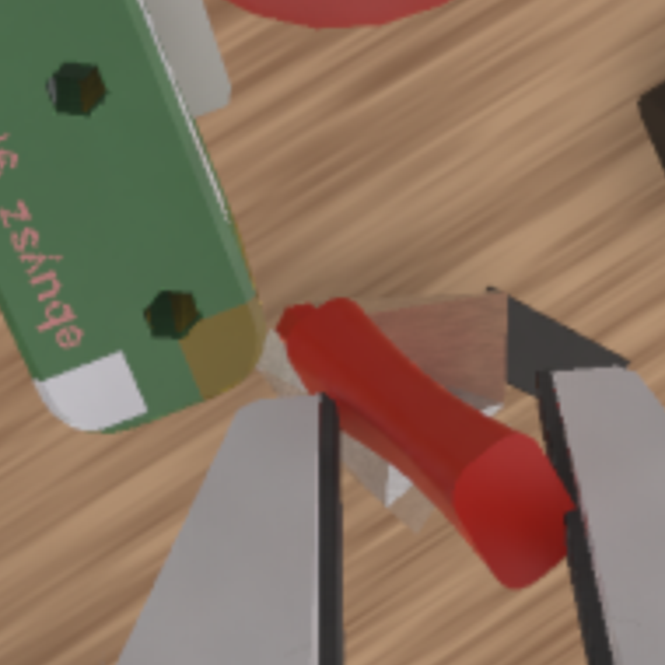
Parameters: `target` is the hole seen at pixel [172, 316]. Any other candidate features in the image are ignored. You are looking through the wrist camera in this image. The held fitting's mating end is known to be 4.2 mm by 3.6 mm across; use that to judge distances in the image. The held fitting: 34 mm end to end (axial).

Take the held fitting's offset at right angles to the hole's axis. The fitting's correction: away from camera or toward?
Toward the camera.

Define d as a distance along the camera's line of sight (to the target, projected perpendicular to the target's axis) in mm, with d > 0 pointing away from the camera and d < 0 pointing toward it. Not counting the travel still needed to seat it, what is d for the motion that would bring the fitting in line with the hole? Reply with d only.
-3

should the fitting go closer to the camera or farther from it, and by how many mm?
closer to the camera, 3 mm

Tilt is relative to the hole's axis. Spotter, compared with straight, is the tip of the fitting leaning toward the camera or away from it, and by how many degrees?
Away from the camera, 2°

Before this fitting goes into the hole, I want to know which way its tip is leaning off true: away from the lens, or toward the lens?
Away from the lens

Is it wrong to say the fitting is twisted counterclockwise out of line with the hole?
No

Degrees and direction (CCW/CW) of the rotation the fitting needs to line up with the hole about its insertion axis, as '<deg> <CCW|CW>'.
9 CW

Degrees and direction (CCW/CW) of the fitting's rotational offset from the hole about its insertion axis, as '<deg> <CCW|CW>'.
9 CCW

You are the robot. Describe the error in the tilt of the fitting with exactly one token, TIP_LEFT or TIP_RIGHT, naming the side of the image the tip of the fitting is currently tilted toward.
TIP_LEFT

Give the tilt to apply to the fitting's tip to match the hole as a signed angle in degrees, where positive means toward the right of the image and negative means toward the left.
+16°

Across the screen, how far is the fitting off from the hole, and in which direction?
10 mm to the right

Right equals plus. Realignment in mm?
-10 mm
